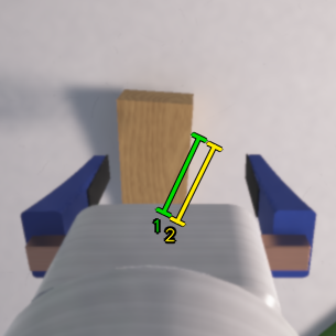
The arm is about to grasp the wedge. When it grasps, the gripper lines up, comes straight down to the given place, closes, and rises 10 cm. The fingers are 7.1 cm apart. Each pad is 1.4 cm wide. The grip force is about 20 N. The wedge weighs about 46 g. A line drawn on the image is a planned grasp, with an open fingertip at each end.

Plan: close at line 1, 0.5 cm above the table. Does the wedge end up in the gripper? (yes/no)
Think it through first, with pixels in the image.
Open fingertips: [163, 212] and [199, 137]
Way in: a finger hits the wedge at [190, 142].
Answer: no
